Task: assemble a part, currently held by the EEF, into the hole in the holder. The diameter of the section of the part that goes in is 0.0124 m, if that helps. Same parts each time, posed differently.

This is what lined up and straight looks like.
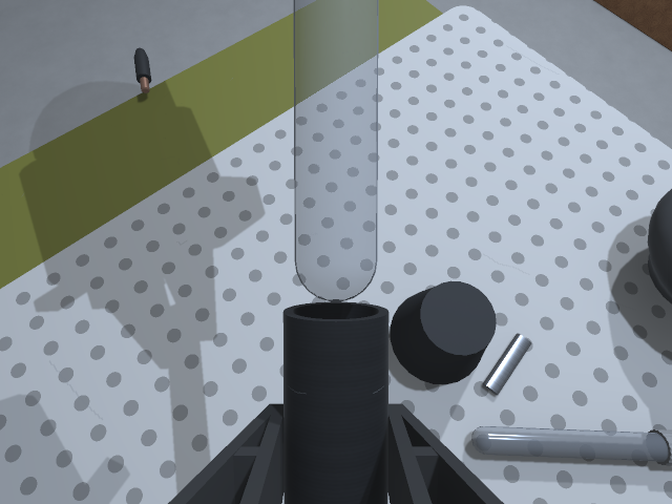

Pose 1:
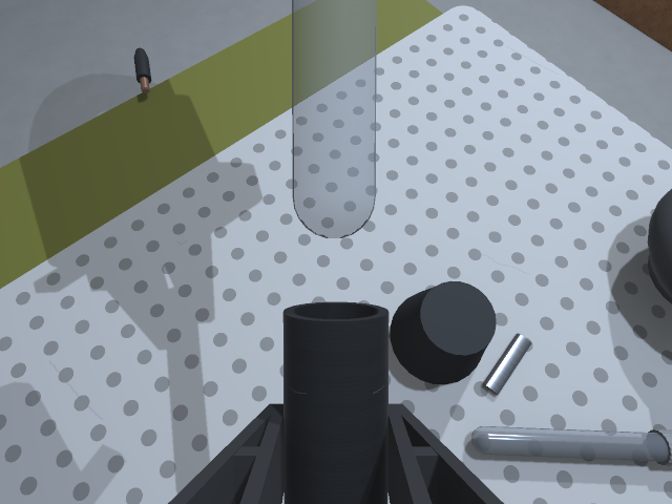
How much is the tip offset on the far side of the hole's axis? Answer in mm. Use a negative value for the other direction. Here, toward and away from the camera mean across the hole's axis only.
0.1
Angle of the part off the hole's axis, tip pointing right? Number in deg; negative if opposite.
0
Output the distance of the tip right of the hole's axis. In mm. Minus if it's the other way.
-0.3
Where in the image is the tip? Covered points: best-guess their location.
x=334, y=238
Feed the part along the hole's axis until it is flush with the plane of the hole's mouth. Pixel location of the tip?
x=334, y=310
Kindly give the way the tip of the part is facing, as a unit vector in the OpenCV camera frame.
[0.00, 1.00, 0.04]

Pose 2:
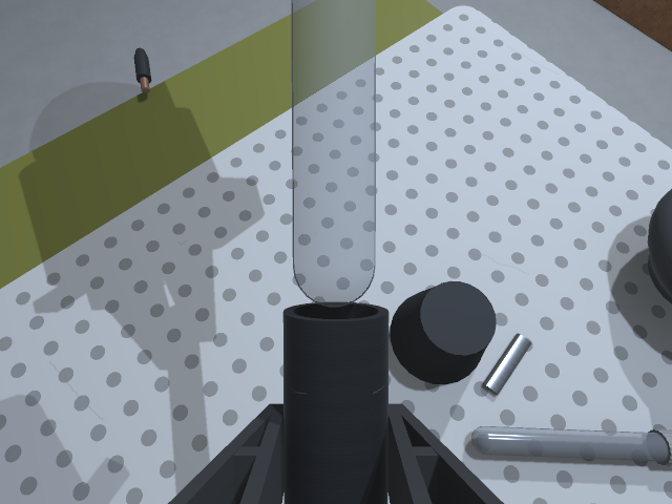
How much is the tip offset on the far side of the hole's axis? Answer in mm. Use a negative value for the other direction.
-0.1
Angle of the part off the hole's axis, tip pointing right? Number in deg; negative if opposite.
0
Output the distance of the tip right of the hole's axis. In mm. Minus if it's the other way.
-0.3
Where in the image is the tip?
x=334, y=305
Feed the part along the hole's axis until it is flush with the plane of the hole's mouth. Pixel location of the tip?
x=334, y=310
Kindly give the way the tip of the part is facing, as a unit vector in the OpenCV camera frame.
[0.00, 1.00, 0.04]

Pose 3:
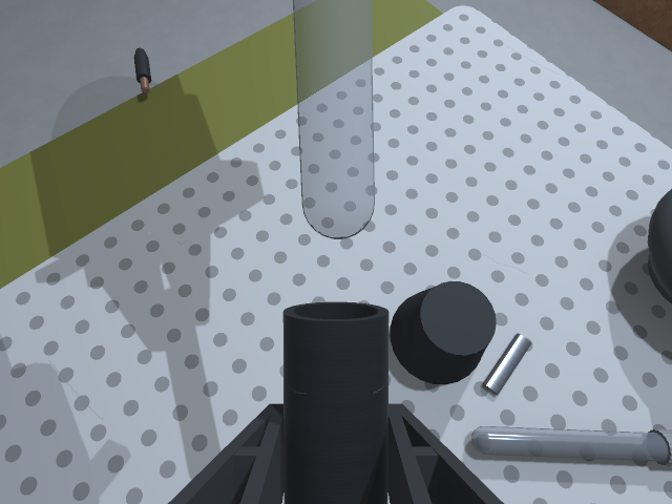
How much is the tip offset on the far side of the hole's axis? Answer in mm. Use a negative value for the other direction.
9.1
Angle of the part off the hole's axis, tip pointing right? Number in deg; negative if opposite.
2
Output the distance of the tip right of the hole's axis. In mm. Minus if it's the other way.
0.6
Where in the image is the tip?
x=339, y=238
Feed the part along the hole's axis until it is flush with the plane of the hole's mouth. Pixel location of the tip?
x=339, y=300
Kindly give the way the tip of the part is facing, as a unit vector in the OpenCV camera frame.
[0.03, 0.99, 0.14]

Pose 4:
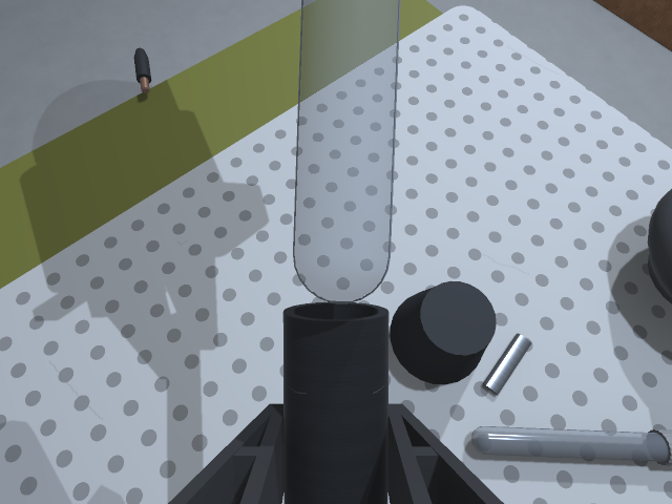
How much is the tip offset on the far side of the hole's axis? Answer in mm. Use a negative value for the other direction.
-9.4
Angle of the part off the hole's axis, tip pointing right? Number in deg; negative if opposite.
-2
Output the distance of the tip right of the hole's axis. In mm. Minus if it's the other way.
0.5
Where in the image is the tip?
x=339, y=302
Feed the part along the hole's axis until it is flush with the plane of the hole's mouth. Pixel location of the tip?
x=339, y=324
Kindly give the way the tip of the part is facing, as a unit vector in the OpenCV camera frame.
[-0.04, 1.00, 0.02]

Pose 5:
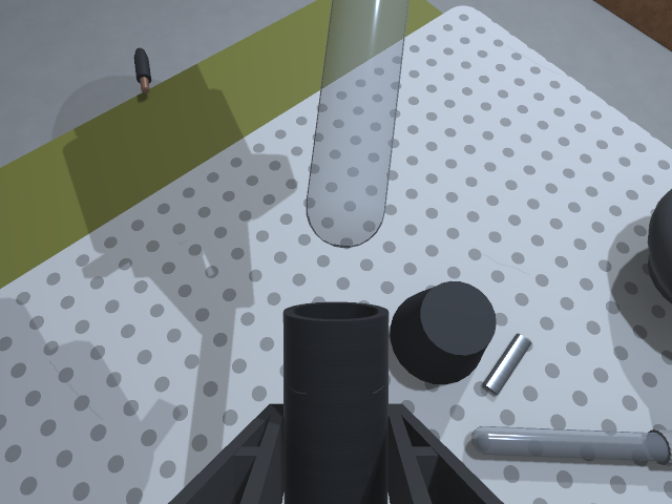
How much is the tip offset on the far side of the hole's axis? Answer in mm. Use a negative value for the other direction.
1.7
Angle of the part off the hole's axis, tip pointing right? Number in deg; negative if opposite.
-7
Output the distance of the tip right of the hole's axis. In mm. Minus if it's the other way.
0.7
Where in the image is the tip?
x=340, y=246
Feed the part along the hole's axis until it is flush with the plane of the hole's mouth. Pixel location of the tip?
x=340, y=308
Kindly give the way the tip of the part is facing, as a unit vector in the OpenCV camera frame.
[-0.12, 0.99, -0.09]

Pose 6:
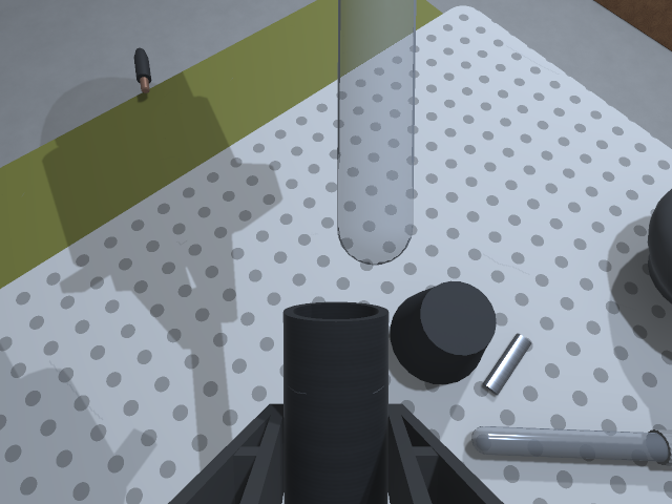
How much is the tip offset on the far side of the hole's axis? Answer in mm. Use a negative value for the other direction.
6.3
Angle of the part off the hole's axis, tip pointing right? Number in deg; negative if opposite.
0
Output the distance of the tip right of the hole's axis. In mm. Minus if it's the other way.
6.0
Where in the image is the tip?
x=374, y=264
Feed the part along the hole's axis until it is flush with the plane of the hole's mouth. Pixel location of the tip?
x=374, y=303
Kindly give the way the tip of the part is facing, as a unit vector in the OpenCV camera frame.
[-0.01, 1.00, 0.04]

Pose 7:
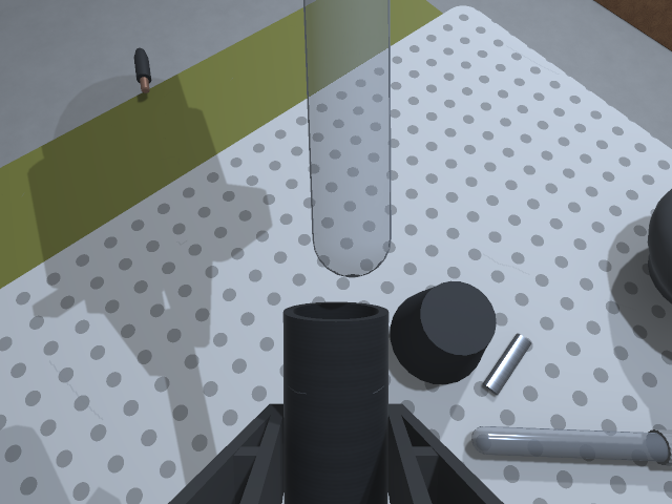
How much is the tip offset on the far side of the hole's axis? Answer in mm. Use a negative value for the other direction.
3.8
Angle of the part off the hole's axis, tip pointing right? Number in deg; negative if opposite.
1
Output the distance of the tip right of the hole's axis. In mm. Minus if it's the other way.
2.6
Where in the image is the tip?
x=352, y=275
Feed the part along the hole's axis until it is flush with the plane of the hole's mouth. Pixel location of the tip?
x=352, y=306
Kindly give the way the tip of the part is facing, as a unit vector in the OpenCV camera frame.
[0.03, 0.99, 0.16]
